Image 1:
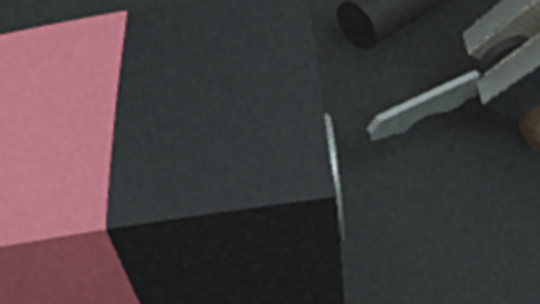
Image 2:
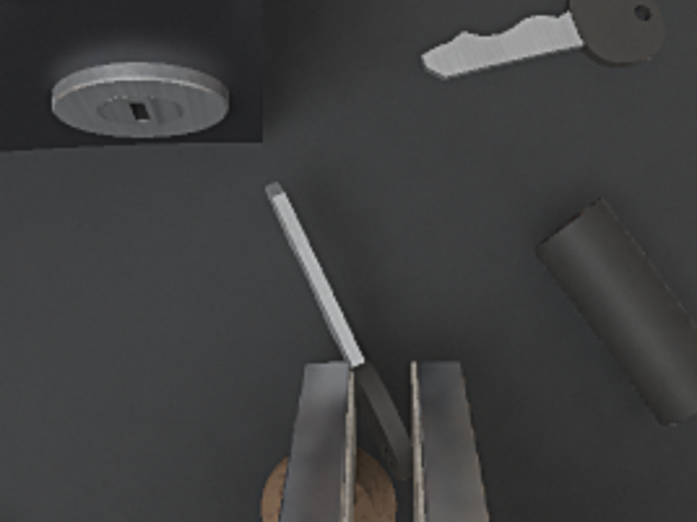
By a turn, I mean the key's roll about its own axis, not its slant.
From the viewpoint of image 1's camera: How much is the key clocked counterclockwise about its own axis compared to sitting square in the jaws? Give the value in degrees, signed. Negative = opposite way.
7

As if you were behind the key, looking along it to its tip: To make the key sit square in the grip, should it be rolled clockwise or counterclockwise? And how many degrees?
counterclockwise, 7°

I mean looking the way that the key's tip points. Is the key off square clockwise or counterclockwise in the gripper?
clockwise
